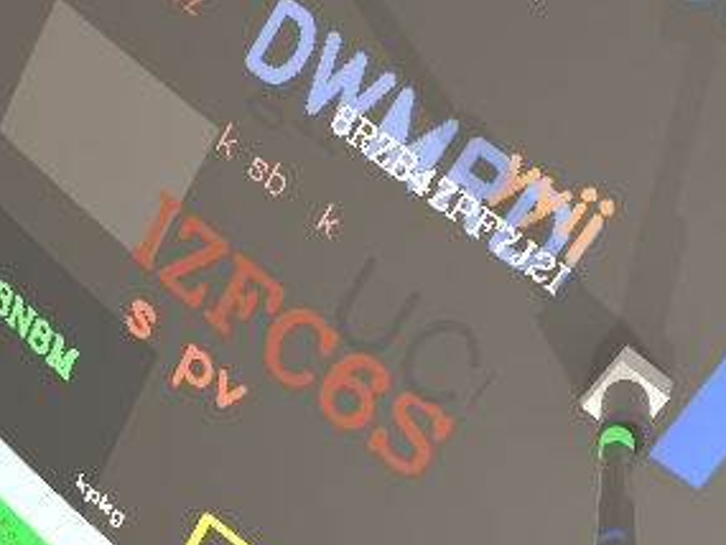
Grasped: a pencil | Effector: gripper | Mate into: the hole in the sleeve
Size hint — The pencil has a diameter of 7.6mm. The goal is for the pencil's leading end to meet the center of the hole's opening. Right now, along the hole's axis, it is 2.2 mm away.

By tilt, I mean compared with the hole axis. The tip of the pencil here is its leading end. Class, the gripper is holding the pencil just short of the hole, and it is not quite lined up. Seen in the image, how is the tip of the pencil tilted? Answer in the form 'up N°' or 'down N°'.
up 6°

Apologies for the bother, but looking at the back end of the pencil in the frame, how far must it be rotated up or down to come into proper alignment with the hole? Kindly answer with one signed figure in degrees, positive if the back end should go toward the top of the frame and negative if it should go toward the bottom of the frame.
+6°

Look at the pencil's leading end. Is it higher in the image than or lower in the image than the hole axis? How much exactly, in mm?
0 mm

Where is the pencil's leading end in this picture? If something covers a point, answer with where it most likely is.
(616, 440)

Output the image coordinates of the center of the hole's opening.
(625, 439)

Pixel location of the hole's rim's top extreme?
(625, 421)

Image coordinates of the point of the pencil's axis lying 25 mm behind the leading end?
(615, 482)

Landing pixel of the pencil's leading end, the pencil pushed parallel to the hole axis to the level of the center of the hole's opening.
(616, 438)
